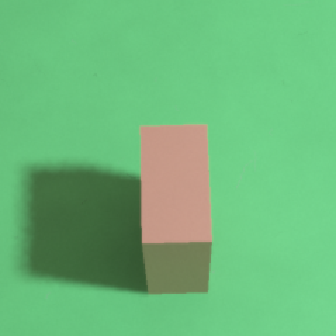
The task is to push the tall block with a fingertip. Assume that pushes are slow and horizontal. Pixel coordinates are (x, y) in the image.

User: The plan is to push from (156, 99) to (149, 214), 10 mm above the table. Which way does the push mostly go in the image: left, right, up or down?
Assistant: down

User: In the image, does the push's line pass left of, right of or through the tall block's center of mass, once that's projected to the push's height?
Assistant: Left of it

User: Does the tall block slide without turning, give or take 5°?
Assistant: No
